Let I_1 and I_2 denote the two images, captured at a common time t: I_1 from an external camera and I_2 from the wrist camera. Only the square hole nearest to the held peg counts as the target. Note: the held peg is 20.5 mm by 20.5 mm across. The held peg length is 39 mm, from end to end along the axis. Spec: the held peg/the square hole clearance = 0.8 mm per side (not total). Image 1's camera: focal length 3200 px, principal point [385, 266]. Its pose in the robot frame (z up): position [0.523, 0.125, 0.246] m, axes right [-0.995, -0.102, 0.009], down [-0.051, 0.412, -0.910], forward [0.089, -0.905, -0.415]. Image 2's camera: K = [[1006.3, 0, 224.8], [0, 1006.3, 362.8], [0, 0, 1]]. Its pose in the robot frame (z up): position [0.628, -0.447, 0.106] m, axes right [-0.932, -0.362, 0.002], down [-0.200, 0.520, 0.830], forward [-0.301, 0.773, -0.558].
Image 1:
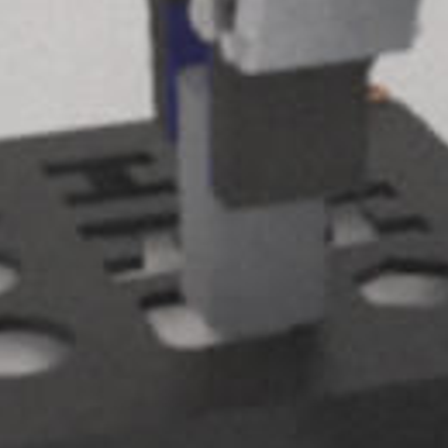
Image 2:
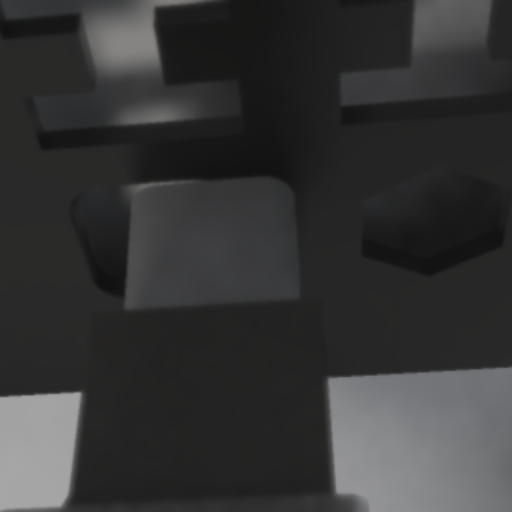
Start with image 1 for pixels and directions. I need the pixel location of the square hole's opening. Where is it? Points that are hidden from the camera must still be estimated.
[214, 312]

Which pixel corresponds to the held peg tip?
[253, 302]

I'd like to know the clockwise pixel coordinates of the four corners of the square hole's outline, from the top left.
[131, 295], [255, 276], [299, 329], [172, 349]

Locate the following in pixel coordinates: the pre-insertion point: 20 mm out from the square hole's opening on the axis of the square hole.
[213, 201]

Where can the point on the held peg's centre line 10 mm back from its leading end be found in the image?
[252, 247]

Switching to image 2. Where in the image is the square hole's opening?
[165, 243]

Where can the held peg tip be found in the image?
[218, 235]

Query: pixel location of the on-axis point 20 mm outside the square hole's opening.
[160, 369]

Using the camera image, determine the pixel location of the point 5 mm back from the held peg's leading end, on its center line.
[217, 265]

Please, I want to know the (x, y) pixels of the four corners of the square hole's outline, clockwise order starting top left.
[64, 191], [241, 178], [255, 289], [101, 299]

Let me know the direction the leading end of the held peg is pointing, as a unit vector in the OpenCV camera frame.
[0.00, -0.83, 0.55]

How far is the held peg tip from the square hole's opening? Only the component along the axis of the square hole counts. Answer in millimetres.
0 mm

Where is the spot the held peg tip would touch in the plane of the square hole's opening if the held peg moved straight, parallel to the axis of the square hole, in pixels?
[218, 234]

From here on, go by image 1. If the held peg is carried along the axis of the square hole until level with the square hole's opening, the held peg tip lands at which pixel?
[253, 303]

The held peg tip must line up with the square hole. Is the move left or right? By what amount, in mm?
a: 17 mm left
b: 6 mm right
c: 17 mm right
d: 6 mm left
d

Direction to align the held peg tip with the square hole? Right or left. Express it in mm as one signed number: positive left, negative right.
6

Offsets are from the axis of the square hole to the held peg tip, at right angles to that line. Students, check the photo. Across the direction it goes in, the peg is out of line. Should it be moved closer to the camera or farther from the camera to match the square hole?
Closer

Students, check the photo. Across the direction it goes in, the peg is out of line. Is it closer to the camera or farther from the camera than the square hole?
Farther
